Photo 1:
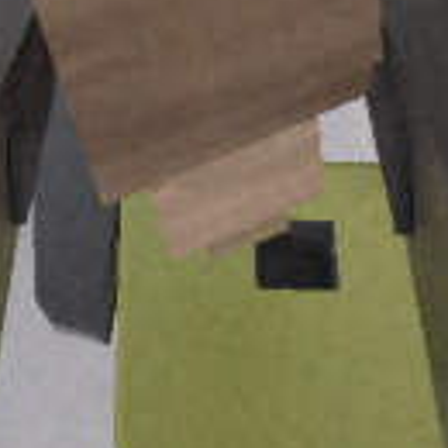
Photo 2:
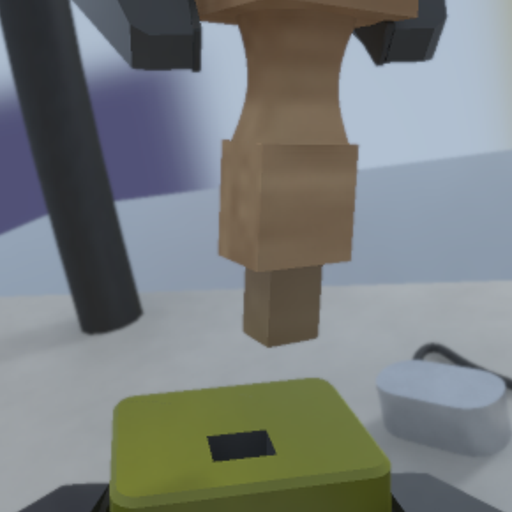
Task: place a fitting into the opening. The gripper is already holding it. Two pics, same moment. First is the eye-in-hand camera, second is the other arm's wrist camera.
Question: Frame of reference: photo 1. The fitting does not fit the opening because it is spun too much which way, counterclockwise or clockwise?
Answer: counterclockwise
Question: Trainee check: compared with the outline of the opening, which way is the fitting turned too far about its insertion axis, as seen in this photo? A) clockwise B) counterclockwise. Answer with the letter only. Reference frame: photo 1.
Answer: B
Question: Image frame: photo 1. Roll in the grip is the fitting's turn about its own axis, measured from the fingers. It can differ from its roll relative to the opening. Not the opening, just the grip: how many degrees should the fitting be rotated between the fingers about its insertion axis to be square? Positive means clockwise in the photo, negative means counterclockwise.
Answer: 21°
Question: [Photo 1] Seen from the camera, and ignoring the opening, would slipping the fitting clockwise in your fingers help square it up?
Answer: Yes
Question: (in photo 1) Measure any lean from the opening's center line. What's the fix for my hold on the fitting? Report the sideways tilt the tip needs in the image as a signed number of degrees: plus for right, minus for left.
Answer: -4°
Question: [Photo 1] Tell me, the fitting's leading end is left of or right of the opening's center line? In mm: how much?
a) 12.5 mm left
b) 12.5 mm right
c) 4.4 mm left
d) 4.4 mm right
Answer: c
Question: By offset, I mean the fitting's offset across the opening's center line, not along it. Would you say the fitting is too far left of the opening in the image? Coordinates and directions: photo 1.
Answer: Yes
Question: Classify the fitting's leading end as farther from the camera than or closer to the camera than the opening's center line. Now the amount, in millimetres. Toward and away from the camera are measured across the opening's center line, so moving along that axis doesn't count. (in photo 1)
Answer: closer, 1.2 mm
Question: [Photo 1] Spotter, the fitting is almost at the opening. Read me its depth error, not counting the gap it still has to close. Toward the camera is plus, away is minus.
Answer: +1.2 mm
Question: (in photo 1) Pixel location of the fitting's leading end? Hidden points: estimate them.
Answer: (237, 213)
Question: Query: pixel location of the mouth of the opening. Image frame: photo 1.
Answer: (295, 254)
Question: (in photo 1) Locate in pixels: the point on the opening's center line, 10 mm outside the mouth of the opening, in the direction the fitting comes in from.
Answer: (299, 207)
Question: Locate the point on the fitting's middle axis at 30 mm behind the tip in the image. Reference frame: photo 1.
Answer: (195, 19)
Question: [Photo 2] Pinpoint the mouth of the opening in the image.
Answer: (240, 445)
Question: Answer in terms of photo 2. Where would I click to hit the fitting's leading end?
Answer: (280, 336)
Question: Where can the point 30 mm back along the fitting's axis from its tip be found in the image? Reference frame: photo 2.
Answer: (295, 28)
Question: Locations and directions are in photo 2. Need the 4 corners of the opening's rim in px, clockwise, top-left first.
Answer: (206, 436), (266, 429), (277, 454), (213, 462)
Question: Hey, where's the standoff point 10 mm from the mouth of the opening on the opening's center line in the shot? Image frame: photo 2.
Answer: (237, 352)
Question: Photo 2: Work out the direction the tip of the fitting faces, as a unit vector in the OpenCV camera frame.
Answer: [-0.03, 0.99, 0.16]
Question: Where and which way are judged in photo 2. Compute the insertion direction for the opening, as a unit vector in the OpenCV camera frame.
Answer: [0.04, 0.98, 0.17]
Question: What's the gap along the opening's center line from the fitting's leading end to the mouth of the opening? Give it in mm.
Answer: 10.9 mm
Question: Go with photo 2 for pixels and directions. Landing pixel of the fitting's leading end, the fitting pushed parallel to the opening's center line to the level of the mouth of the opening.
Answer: (282, 435)
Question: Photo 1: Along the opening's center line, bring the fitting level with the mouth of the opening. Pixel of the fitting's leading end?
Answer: (237, 264)
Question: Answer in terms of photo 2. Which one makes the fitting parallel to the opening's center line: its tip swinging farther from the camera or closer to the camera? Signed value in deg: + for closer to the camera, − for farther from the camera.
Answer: -1
